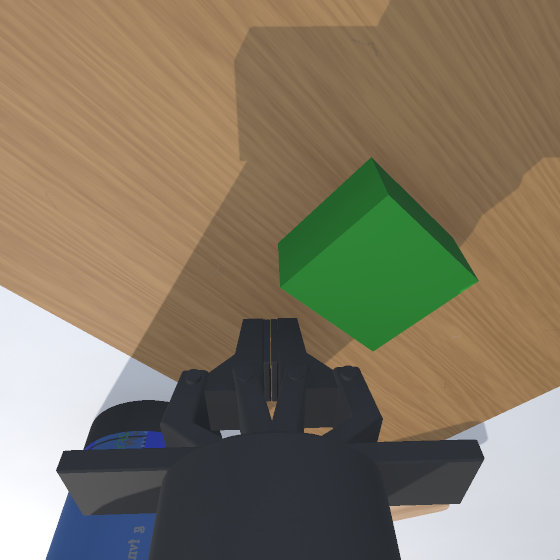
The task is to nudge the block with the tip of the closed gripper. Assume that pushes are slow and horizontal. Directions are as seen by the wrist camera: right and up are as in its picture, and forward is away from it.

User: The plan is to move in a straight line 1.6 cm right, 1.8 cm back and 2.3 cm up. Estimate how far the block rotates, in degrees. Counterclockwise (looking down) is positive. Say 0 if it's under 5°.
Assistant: -18

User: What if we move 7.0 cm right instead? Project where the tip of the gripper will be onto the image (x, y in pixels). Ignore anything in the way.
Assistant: (470, 338)
